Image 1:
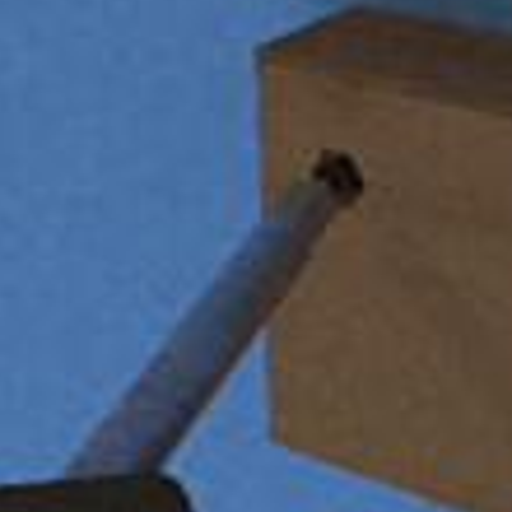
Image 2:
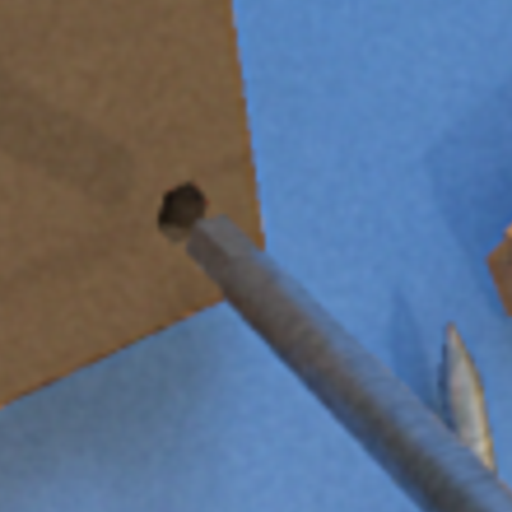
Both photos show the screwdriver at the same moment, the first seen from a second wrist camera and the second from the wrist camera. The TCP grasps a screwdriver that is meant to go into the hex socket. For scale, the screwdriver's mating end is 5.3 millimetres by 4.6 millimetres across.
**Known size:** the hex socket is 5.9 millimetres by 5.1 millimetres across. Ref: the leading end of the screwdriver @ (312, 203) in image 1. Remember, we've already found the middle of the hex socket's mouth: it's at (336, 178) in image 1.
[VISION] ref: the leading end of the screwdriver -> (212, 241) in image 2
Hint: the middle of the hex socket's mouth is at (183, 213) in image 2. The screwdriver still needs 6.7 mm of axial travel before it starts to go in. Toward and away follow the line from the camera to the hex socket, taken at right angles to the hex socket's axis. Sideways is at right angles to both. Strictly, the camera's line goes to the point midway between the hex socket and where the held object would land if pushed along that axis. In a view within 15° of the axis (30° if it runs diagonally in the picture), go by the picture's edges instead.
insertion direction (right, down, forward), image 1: [0.75, -0.23, 0.62]
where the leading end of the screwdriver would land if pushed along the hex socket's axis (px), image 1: (357, 180)

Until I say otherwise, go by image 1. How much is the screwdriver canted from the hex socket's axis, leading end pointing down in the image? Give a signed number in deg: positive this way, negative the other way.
-11

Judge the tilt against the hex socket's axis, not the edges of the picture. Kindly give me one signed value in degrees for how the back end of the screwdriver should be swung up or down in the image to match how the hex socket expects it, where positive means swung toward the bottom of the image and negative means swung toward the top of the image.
-11°

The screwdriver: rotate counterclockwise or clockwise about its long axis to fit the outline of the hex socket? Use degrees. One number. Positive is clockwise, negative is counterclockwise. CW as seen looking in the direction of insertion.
1

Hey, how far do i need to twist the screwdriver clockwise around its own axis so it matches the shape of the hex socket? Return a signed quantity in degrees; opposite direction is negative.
1
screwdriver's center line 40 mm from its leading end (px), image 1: (164, 401)

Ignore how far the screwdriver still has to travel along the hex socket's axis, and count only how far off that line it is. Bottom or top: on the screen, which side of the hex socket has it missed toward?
bottom

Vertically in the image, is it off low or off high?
Low
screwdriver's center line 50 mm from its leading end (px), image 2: (443, 478)

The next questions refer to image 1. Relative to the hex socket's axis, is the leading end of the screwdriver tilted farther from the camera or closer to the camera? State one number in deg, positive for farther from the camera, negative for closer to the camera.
18

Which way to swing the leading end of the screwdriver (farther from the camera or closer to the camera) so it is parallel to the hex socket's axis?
closer

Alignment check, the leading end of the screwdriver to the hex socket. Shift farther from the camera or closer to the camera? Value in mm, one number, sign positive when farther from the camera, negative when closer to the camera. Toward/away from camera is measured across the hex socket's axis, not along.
2

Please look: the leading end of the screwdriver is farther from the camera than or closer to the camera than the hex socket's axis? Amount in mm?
closer, 2 mm
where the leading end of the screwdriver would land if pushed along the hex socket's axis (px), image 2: (164, 226)

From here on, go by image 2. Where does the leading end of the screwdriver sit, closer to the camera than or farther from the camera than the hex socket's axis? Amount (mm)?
closer, 2 mm

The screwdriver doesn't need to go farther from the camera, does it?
Yes, it does.
